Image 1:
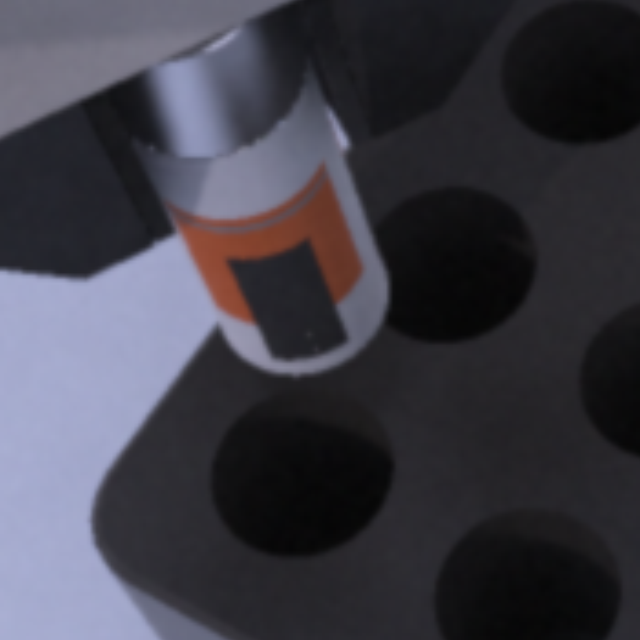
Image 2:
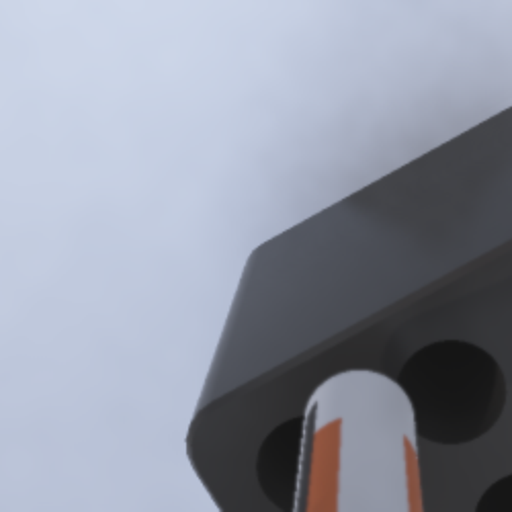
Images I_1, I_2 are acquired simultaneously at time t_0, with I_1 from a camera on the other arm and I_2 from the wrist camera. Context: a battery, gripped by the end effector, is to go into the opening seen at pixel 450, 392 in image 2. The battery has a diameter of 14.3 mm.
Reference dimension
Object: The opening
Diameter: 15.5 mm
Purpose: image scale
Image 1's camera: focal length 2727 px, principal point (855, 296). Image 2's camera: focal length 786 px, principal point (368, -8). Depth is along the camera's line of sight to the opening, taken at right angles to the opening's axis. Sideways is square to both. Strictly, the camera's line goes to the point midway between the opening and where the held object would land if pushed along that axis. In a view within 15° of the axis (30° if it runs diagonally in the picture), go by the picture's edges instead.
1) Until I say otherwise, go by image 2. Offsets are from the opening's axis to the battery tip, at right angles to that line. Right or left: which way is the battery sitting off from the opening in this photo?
left
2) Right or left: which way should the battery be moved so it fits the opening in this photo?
right
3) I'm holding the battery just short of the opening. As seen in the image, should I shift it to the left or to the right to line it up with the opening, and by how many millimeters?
To the right, 12.6 mm
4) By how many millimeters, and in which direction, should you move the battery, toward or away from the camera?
1.1 mm away from the camera
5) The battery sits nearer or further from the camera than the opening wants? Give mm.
Nearer, 1.1 mm.
